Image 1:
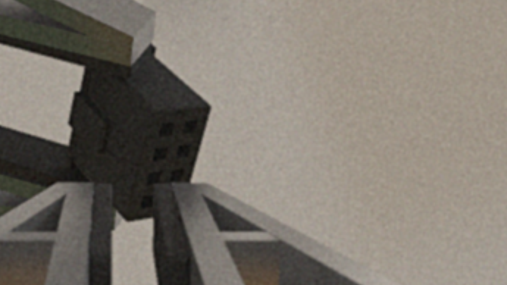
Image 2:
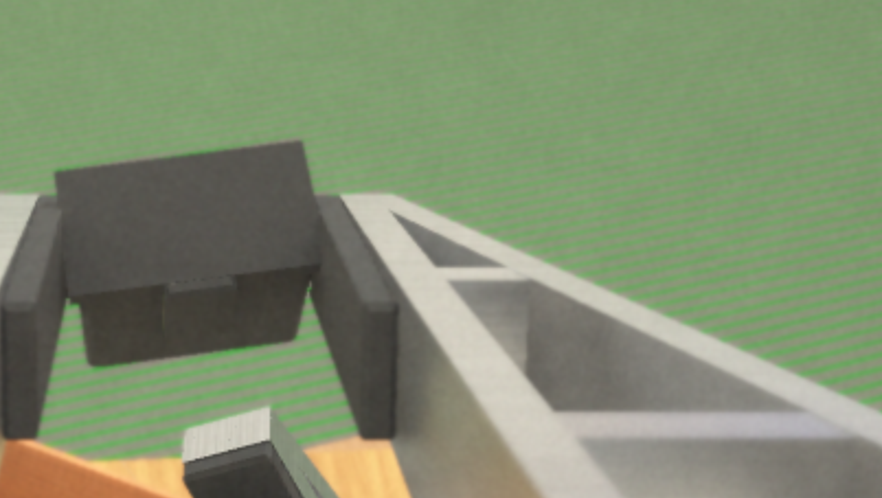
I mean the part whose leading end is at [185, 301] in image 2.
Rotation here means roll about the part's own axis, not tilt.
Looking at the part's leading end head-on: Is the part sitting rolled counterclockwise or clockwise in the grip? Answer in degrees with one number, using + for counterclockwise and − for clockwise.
-8.0
